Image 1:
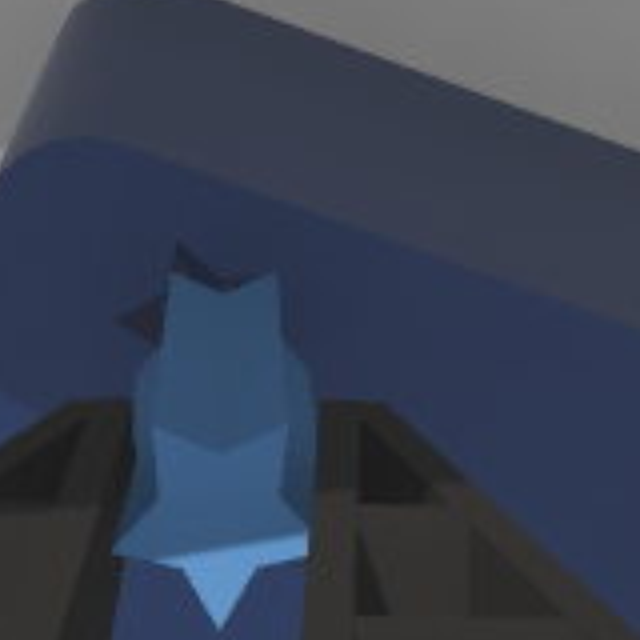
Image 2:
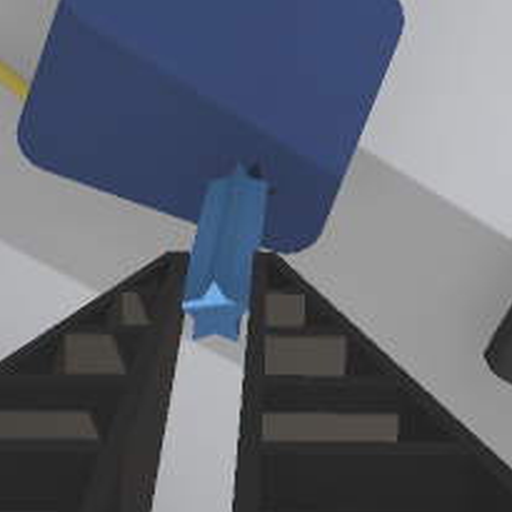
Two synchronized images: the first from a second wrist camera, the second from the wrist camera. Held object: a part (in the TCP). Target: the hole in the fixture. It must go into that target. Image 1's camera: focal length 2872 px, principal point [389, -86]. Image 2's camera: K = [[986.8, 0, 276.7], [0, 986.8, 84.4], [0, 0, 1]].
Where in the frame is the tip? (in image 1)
[223, 342]
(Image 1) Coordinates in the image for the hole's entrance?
[203, 324]
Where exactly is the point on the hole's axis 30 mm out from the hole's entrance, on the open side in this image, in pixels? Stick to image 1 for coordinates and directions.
[169, 504]
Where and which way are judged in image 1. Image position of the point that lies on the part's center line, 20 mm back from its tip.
[221, 409]
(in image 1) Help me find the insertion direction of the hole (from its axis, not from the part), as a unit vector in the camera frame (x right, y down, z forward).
[0.01, -0.22, 0.97]
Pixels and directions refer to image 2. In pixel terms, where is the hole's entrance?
[247, 189]
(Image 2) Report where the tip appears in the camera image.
[239, 190]
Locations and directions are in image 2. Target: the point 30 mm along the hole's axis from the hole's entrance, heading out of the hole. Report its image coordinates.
[243, 240]
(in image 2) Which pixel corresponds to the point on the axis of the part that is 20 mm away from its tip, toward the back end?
[229, 238]
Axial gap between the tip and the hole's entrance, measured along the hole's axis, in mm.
2.1 mm
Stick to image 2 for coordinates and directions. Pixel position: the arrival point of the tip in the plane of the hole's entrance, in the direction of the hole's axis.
[239, 187]
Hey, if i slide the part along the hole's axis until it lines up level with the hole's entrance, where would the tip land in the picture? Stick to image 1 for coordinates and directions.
[225, 331]
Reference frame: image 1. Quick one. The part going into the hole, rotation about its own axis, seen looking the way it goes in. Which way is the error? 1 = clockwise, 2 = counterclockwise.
2
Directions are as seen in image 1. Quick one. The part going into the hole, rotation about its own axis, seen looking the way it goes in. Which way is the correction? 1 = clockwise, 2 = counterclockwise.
1
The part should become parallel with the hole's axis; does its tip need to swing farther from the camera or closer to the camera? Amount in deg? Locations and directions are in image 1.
10° closer
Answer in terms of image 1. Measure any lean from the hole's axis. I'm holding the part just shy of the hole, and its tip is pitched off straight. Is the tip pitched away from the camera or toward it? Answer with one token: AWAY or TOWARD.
AWAY
